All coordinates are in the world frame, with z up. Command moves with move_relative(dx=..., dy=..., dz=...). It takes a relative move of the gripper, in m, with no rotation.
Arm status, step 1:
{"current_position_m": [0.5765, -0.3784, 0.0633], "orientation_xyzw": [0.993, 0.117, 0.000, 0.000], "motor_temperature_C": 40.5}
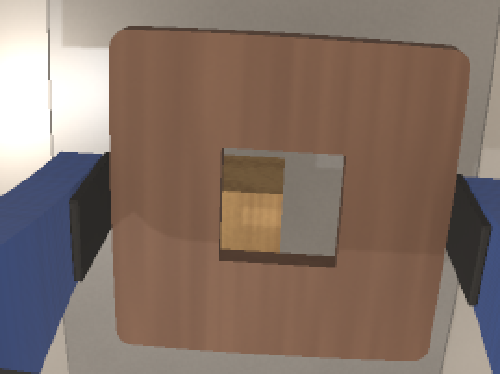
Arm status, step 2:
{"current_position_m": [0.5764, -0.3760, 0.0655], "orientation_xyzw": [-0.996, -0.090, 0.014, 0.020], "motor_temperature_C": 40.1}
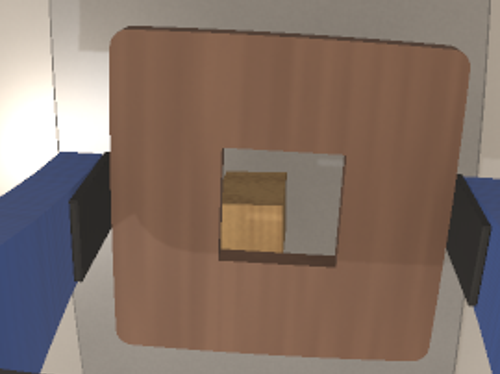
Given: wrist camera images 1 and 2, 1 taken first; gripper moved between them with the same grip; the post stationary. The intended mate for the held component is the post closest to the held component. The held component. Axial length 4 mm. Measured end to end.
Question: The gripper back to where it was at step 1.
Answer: move_relative(dx=0.0001, dy=-0.0024, dz=-0.0022)
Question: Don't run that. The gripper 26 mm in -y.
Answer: move_relative(dx=0.0000, dy=-0.0260, dz=0.0000)
